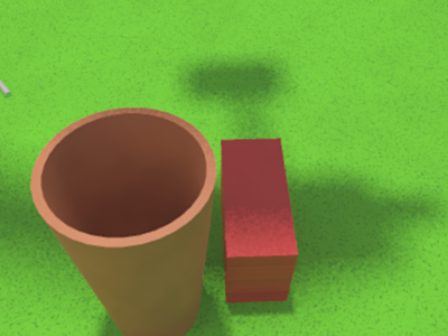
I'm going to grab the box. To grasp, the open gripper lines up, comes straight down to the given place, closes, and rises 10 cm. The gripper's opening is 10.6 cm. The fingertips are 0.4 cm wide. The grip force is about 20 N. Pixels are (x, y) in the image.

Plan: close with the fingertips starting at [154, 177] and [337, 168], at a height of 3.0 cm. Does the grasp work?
Yes
